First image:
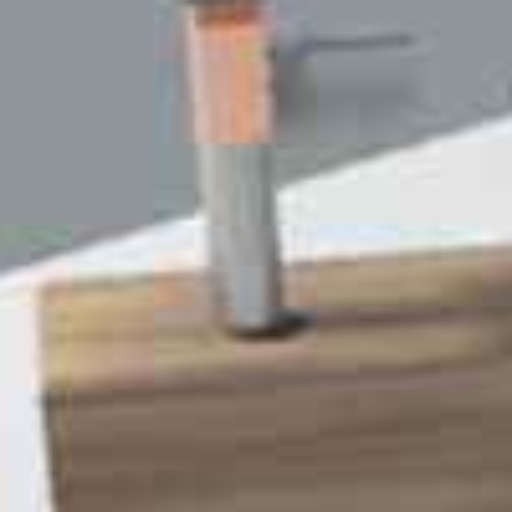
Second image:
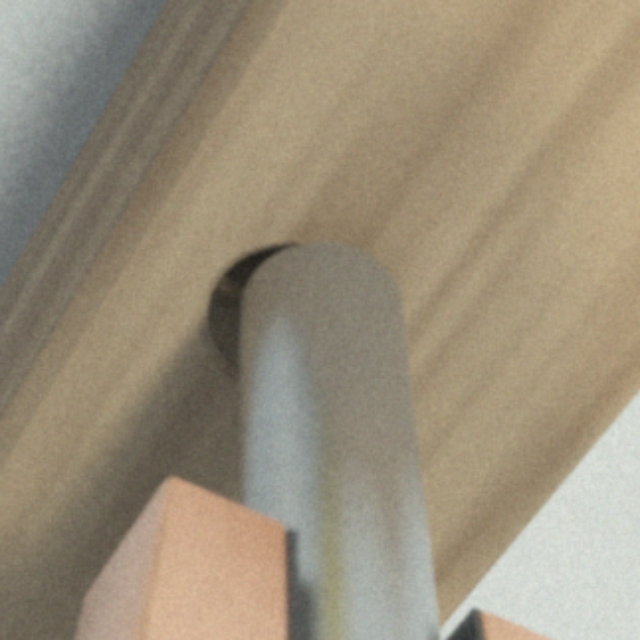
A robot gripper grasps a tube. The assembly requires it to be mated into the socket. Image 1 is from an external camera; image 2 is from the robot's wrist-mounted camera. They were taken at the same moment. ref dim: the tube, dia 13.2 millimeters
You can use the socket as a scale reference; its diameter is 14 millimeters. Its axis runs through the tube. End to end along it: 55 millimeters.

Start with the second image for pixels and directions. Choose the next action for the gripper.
Swing the tube's rear end 3° to the left, pivoting on its leading end. Shift the tube 2.4 mm to the left and 2.7 mm away from the viewer. Then push it straight in.
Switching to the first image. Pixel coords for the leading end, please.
(248, 313)
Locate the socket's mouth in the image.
(269, 325)
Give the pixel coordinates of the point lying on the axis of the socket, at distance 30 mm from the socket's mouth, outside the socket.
(258, 169)
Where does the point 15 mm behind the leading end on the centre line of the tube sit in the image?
(242, 234)
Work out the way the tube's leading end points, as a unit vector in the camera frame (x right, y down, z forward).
[0.03, 0.88, 0.48]
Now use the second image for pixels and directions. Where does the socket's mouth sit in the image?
(291, 323)
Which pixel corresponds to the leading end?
(321, 311)
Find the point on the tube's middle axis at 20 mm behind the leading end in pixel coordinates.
(329, 465)
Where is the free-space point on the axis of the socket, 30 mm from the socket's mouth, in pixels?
(274, 555)
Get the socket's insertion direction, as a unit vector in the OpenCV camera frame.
[0.00, -0.57, 0.82]
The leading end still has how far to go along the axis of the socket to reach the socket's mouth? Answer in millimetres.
2.2 mm
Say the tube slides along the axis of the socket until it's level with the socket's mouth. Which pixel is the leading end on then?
(322, 297)
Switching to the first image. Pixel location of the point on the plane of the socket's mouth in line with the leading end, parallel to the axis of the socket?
(249, 324)
